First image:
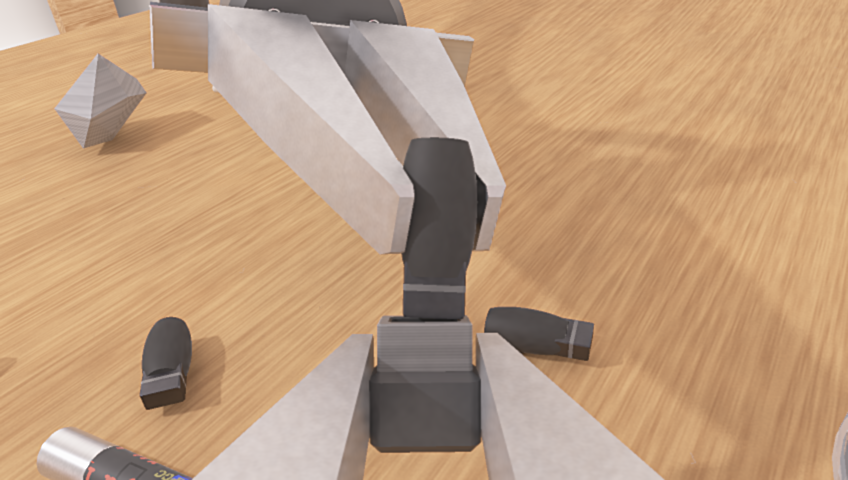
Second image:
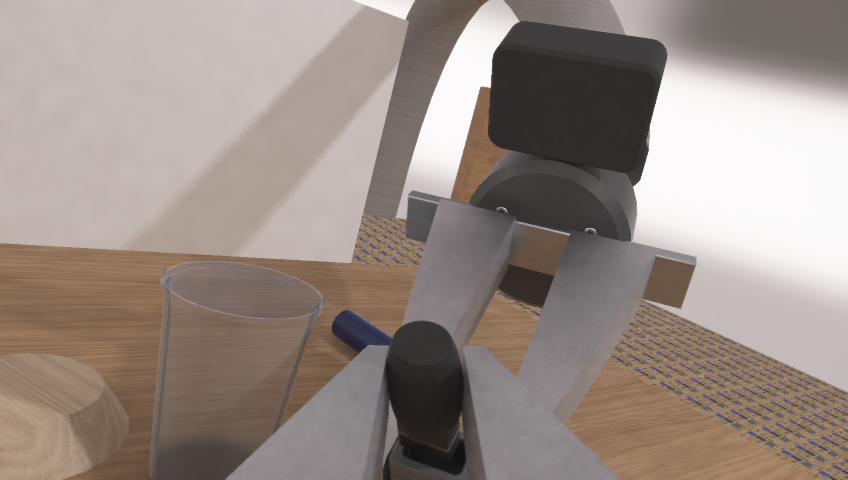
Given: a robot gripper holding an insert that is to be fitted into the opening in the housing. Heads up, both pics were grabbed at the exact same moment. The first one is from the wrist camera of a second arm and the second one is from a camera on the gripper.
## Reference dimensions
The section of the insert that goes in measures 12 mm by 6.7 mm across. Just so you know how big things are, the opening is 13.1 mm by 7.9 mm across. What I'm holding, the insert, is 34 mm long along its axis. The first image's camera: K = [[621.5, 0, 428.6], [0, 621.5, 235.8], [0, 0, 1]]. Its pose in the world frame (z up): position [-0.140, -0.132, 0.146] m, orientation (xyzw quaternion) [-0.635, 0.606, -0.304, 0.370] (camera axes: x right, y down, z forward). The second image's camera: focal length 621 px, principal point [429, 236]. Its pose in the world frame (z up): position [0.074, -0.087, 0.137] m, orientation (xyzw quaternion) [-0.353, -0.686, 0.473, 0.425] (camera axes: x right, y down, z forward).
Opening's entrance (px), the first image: [424, 319]
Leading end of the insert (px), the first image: [434, 316]
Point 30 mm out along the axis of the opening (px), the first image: [423, 165]
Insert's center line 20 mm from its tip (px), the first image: [437, 213]
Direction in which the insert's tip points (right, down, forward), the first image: [-0.03, 1.00, 0.00]
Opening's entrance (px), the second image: [436, 449]
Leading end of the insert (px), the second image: [429, 442]
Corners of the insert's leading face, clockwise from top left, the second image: [413, 421], [459, 440], [447, 464], [400, 445]
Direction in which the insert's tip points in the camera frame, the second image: [0.04, 0.76, 0.65]
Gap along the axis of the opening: 1 mm
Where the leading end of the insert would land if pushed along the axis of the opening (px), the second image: [429, 444]
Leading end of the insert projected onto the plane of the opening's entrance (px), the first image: [434, 319]

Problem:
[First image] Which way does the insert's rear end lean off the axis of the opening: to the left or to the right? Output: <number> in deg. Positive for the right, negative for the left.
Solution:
2.3

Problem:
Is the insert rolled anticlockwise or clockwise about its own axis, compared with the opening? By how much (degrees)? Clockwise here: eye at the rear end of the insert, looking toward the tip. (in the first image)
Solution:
Clockwise, 4.2°

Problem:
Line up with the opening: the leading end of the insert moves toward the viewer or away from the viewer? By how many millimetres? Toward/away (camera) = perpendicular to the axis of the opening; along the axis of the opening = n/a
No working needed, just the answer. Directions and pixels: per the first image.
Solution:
Away, 1 mm

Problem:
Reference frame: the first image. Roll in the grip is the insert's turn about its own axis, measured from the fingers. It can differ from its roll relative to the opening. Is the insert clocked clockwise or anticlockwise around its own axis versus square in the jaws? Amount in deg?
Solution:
Clockwise, 25.3°

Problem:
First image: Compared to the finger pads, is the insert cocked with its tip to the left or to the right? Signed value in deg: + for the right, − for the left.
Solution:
-2.8
